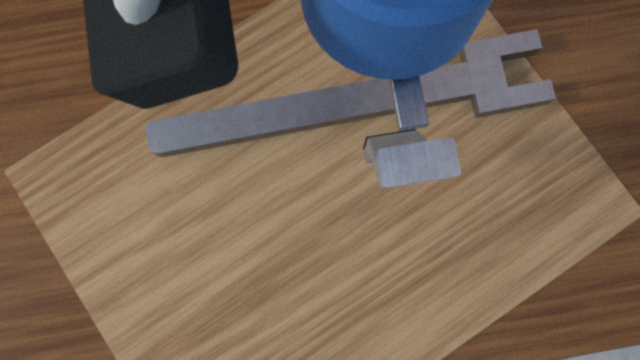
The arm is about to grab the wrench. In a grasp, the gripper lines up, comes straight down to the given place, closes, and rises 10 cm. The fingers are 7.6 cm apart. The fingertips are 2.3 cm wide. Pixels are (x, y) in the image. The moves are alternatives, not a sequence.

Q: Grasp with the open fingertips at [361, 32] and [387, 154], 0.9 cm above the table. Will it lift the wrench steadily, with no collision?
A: Yes

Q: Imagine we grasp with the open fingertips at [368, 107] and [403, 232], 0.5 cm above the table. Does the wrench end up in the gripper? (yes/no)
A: no

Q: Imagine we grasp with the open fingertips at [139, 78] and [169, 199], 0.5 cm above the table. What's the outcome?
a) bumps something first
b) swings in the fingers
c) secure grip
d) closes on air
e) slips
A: b

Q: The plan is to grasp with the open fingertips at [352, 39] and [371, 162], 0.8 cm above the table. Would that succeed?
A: Yes.

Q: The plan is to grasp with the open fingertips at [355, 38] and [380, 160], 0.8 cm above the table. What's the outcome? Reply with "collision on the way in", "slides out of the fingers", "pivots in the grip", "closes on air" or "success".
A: success

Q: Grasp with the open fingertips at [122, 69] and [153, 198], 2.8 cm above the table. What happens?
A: The fingers miss it, and close on air.
